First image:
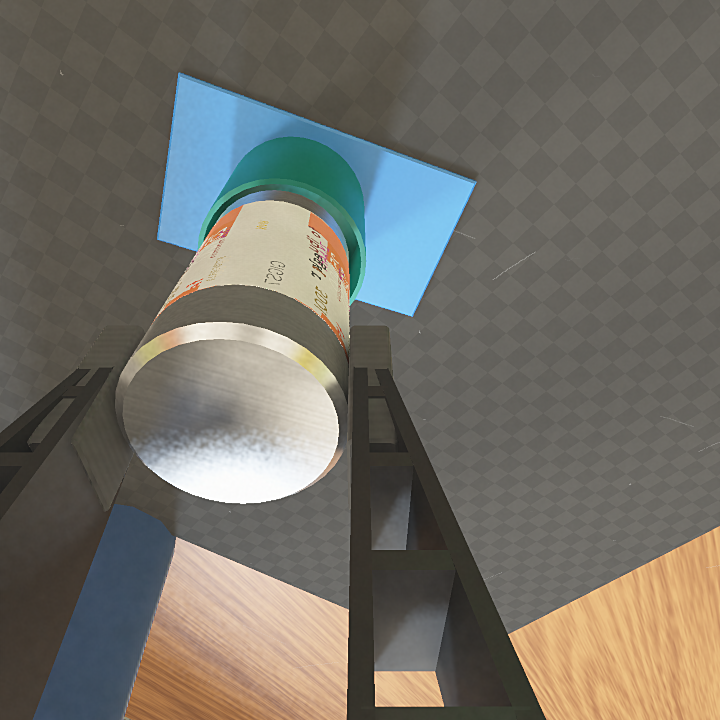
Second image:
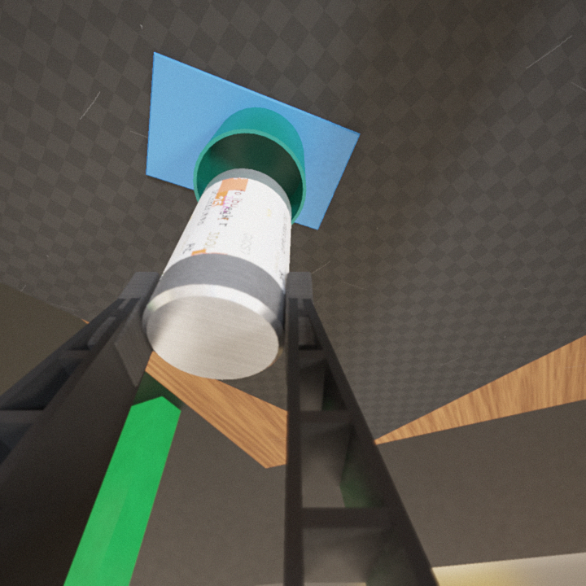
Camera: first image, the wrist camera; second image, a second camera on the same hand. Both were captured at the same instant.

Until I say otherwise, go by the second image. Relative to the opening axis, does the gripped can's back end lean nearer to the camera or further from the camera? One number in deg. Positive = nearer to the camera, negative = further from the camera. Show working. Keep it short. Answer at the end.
If it were straight, the gripped can would be seen about 26° from end-on
It's seen about 29° from end-on
Its back end leans 29 - 26 = 3° further from the camera, so its leading end points nearer to the camera
=> -3
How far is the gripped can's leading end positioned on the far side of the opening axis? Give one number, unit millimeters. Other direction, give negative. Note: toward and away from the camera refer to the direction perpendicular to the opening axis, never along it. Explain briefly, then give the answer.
The second image: leading end at (247, 210), opening at (250, 190)
The first image: leading end at (280, 257), opening at (282, 262)
Let g be the gap along the axis, d the offset away from the second image's camera, and s the offset to the right in the second image
s ≈ 1.2 mm
In the second image it looks 9.4 mm out along the axis: 0.39 g + 0.92 d - 0.01 s = 9.4
In the first image it looks -1.2 mm out along the axis: 0.45 g - 0.89 d - 0.02 s = -1.2
Solving: g = 9.6 mm, d = 6.2 mm
=> 6.2
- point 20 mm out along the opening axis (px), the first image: (275, 292)
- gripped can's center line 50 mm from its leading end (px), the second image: (230, 277)
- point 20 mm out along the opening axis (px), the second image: (245, 207)
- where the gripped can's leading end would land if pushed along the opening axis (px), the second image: (249, 202)
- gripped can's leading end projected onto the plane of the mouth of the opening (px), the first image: (283, 244)
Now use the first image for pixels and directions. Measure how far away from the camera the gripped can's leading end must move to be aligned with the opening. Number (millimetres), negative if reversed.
6.2
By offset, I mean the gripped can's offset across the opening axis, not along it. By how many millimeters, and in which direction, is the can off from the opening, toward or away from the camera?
6.2 mm toward the camera
